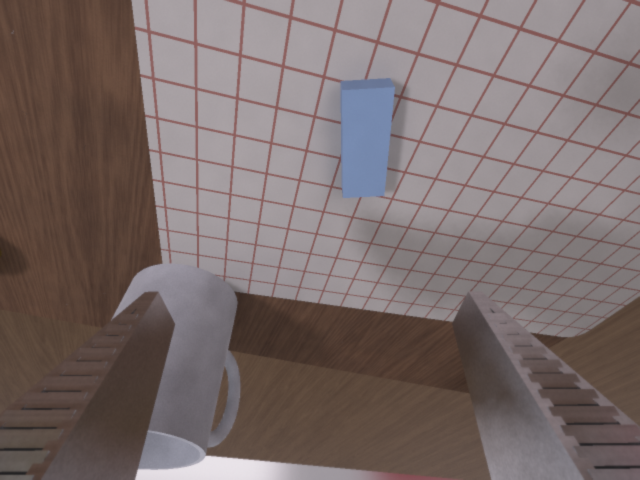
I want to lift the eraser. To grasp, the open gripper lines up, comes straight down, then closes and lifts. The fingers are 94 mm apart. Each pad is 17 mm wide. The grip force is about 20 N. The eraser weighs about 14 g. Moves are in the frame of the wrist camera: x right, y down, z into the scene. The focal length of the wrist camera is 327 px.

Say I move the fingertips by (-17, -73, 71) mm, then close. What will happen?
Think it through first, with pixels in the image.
Open fingertips: (196, 144) and (371, 145)
Their height above the table: 2 mm
Way in: a finger hits the eraser at (372, 170).
Answer: A finger hits the eraser on the way in.
